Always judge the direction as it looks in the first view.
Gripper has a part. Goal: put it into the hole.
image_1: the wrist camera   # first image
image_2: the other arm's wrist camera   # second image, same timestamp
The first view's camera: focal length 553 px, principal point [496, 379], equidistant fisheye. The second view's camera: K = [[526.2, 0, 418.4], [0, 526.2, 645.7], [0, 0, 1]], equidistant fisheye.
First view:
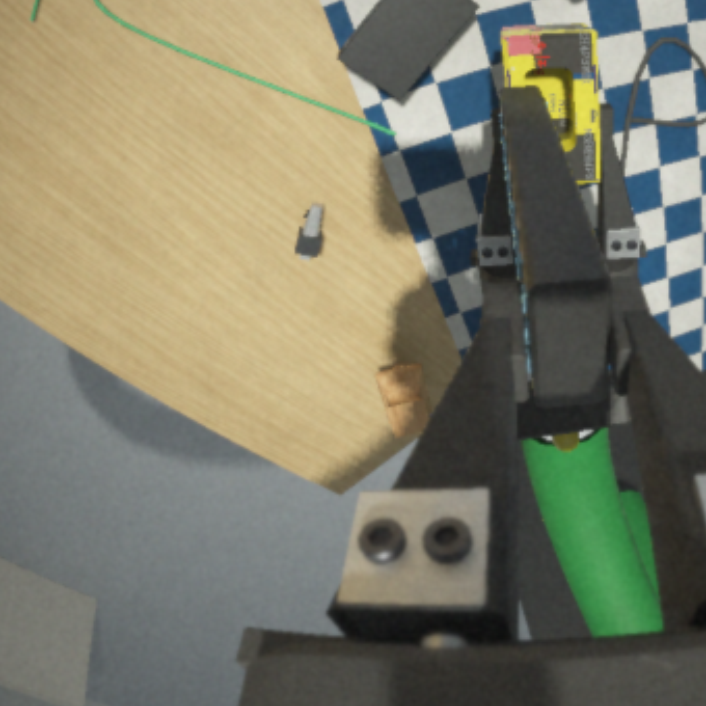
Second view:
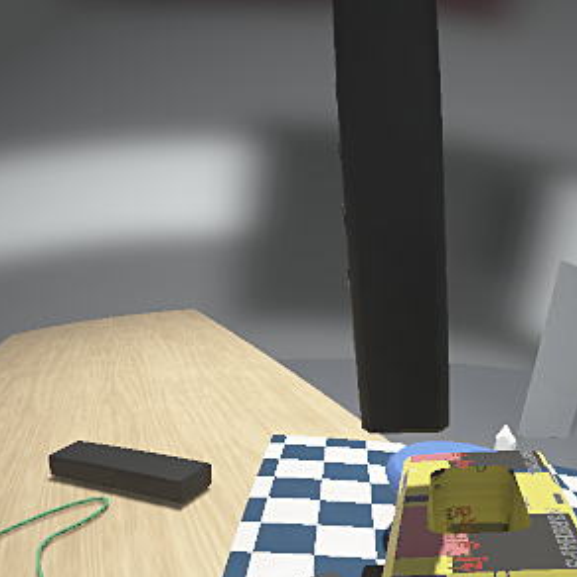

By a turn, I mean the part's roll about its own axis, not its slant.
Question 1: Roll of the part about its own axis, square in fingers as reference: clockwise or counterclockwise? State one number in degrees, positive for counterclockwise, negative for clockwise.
0
